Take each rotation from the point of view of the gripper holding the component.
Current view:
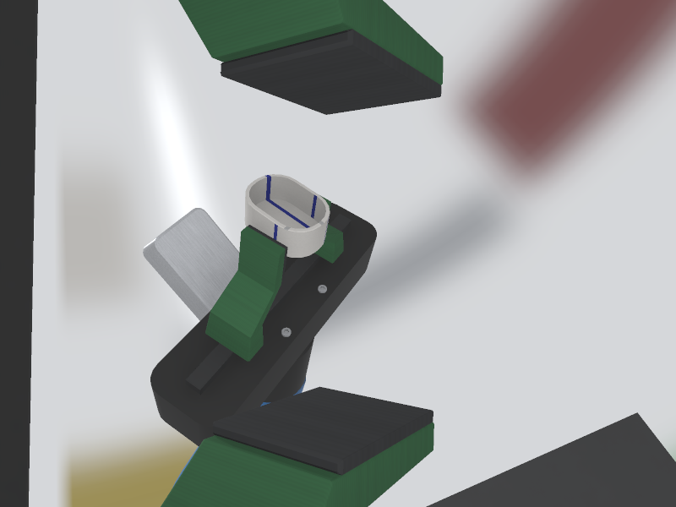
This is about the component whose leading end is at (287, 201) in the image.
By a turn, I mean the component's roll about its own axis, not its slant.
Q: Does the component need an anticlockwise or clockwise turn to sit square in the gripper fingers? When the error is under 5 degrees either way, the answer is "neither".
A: Clockwise
